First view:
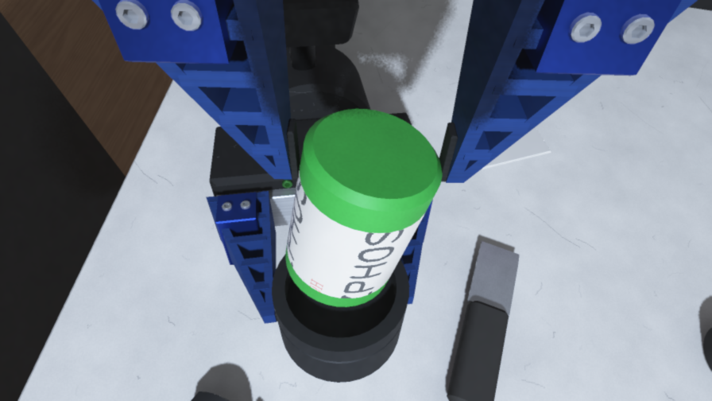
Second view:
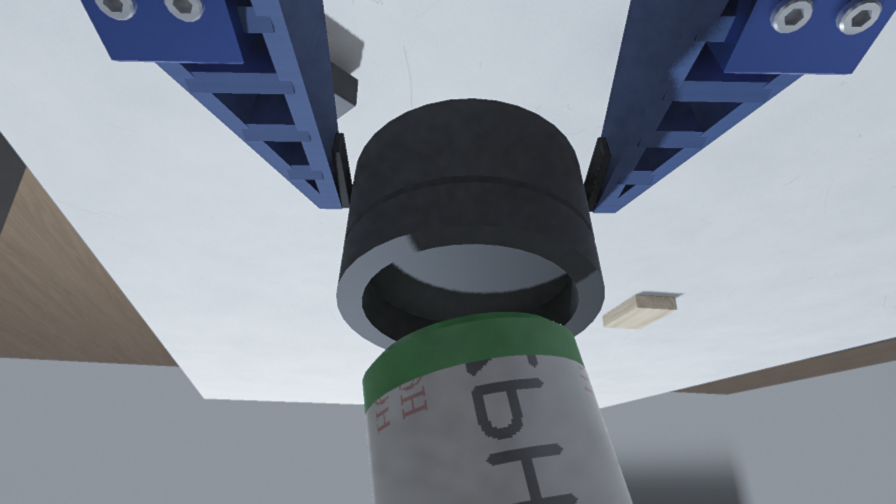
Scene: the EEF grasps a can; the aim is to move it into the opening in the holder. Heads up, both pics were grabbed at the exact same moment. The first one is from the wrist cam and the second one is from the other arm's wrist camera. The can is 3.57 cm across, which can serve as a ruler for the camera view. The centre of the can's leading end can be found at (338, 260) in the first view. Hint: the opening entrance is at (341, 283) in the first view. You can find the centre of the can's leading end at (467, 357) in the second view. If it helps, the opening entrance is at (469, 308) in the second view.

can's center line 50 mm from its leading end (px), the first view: (374, 154)
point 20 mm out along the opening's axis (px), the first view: (341, 251)
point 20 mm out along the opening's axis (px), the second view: (472, 416)
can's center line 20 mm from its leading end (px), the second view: (495, 484)
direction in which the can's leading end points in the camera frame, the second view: [-0.18, -0.82, 0.55]
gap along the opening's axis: 11.0 mm
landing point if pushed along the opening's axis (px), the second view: (466, 301)
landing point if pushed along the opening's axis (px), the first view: (338, 277)
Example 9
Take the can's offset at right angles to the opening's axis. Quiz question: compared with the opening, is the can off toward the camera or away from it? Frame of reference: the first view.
Away from it
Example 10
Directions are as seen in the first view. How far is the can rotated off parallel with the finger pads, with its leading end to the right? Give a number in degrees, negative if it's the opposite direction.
-11
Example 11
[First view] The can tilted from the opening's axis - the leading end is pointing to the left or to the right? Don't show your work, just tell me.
left
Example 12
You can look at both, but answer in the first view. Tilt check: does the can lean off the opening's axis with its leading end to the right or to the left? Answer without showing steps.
left
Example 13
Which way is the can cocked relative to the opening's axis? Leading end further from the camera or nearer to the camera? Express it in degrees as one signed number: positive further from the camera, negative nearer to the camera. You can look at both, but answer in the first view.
1
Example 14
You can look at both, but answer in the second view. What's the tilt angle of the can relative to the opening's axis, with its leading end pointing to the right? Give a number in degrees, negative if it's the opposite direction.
-10
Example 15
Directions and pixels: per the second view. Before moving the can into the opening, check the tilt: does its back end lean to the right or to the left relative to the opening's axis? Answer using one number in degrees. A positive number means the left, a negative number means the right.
-10
